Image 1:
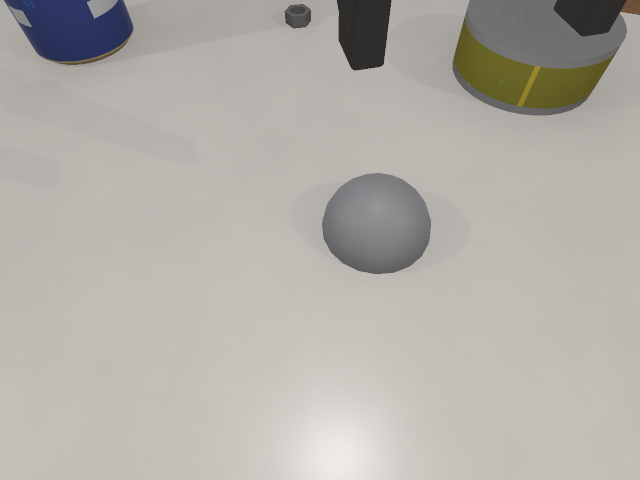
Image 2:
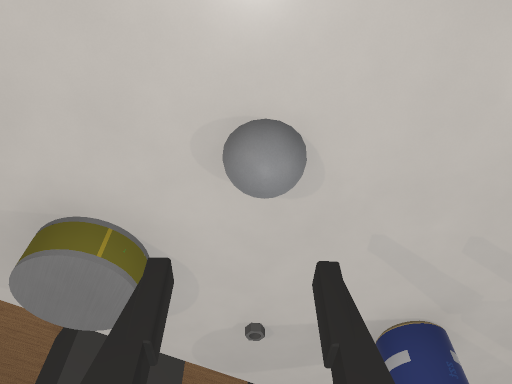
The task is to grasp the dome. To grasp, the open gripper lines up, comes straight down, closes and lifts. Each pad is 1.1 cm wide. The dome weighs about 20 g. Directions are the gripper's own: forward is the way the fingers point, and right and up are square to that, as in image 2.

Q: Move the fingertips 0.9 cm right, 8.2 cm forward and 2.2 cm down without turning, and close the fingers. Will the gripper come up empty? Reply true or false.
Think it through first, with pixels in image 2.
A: Open fingertips: [218, 181] and [307, 184]
Their height above the table: 1.9 cm
Way in: clear.
The fingers overlap it by 0.6 cm from their tips.
They meet a corner or a slope.
That's too steep for friction to hold.
Answer: true
